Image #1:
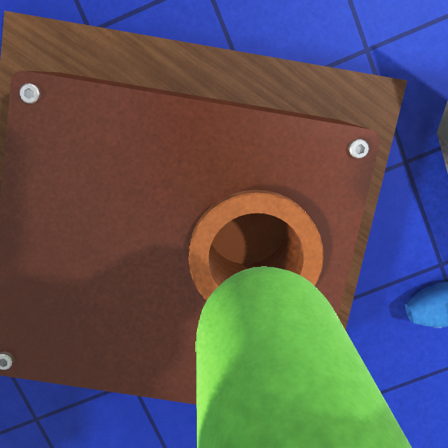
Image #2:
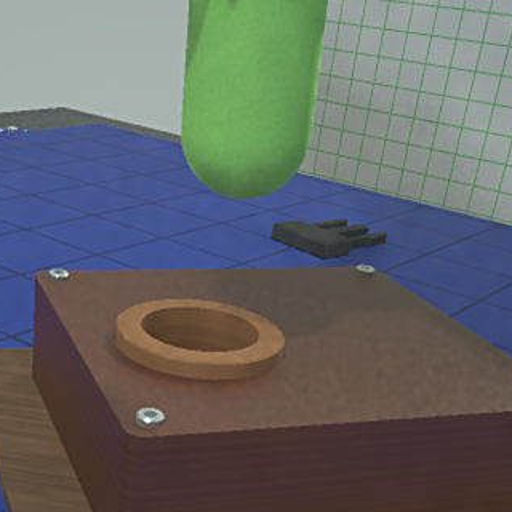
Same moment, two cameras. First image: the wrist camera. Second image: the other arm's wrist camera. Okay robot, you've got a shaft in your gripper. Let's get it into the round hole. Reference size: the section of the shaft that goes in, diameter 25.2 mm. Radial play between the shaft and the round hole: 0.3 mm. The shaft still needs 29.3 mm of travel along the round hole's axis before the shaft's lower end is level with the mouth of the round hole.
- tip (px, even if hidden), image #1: [257, 302]
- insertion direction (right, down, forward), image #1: [0.00, -0.18, 0.98]
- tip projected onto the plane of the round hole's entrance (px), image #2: [221, 332]
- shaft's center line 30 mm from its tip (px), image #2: [255, 33]
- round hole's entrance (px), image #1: [256, 259]
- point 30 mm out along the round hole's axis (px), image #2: [217, 189]
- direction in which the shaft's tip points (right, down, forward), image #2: [-0.05, 0.89, 0.45]
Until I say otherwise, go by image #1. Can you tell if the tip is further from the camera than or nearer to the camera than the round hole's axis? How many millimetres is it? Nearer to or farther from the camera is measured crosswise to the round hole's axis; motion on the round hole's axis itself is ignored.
nearer, 4 mm
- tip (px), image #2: [239, 196]
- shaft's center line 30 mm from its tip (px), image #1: [290, 423]
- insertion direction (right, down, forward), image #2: [-0.08, 0.88, 0.47]
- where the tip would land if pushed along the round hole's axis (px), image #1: [244, 246]
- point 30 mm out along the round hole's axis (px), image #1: [274, 319]
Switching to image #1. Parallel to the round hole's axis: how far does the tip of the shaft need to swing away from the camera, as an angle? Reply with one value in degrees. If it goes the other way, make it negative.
2
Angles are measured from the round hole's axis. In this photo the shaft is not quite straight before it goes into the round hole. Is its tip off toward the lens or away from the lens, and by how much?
Toward the lens, 2°
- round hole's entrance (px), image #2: [200, 328]
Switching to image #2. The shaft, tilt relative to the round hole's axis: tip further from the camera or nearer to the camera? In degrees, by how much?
nearer, 1 degree
